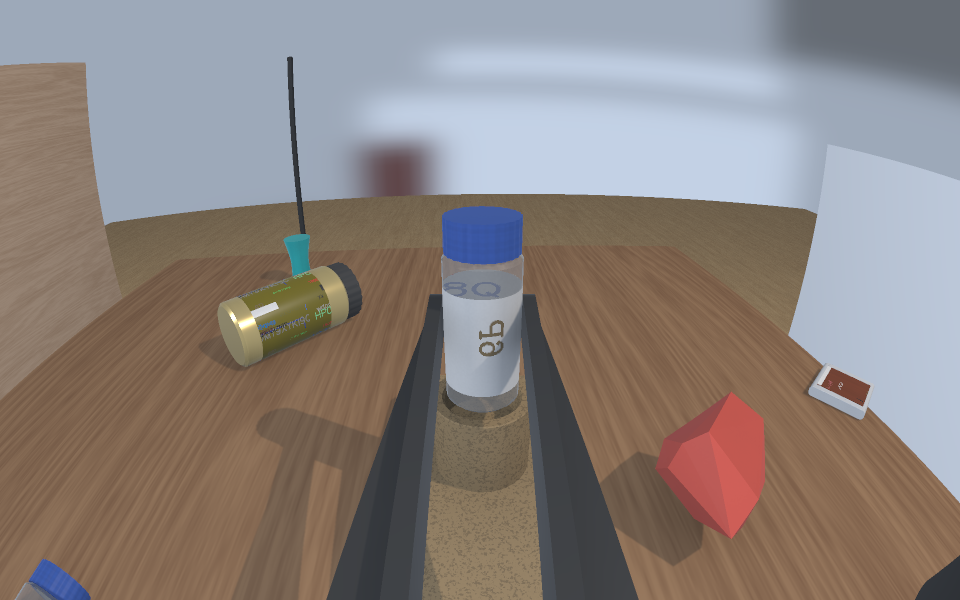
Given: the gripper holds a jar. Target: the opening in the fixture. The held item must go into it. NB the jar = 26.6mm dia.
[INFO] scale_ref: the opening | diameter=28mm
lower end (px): (482, 393)
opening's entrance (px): (482, 395)
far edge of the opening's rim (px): (482, 374)
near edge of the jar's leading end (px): (482, 412)
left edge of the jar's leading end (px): (452, 393)
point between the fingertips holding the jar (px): (482, 303)
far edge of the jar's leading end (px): (482, 377)
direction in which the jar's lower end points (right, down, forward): [0.00, 0.91, 0.41]
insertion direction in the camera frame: [0.00, 0.91, 0.41]
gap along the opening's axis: 0.1 mm
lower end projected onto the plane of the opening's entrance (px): (482, 394)
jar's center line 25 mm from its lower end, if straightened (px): (482, 335)
